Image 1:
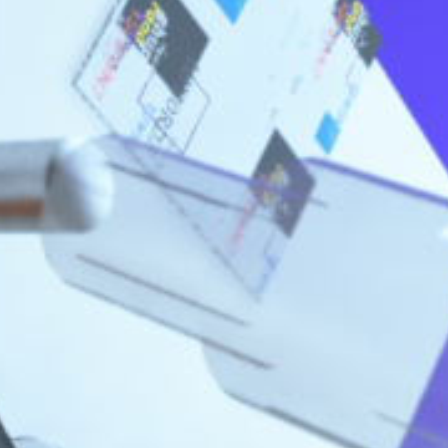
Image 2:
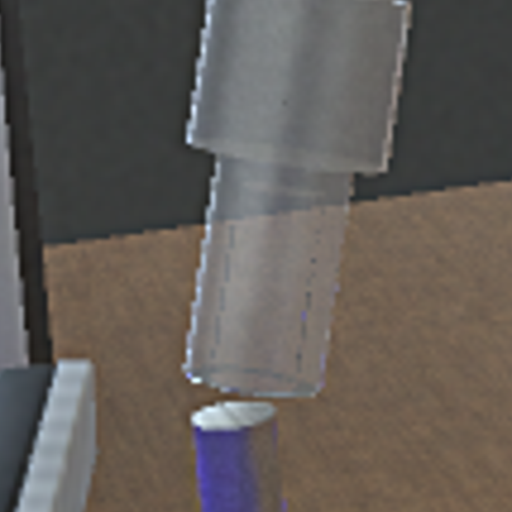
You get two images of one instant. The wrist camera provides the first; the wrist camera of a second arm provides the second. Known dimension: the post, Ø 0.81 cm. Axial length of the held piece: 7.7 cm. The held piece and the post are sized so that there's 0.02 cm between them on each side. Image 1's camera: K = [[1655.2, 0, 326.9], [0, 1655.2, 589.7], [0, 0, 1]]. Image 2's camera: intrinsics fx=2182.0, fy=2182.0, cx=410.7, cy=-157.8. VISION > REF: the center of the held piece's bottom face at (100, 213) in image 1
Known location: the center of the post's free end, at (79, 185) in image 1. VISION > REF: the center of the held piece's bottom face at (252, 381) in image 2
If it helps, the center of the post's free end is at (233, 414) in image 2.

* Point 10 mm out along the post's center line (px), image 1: (165, 183)
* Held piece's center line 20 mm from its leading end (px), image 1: (270, 277)
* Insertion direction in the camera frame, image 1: [-0.80, -0.13, 0.59]
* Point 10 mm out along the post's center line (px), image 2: (224, 313)
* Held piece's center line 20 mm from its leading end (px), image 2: (283, 177)
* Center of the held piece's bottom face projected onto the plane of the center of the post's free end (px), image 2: (255, 409)
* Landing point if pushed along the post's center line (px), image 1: (78, 213)

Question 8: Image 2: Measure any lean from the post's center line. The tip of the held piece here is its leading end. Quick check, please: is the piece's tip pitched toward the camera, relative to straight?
Yes

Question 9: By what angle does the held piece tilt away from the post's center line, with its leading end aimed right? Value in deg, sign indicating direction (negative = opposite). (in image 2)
-14.0

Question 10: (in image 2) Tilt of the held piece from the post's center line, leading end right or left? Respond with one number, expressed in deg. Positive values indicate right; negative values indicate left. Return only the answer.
-14.0

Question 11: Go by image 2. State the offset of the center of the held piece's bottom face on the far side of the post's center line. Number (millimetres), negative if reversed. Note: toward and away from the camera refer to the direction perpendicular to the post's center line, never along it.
1.0

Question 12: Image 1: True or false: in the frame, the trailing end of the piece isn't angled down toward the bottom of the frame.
False

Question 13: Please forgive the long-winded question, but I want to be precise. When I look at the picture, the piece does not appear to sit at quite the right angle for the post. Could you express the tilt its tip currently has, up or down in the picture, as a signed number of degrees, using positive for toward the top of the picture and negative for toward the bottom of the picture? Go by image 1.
+14.7°
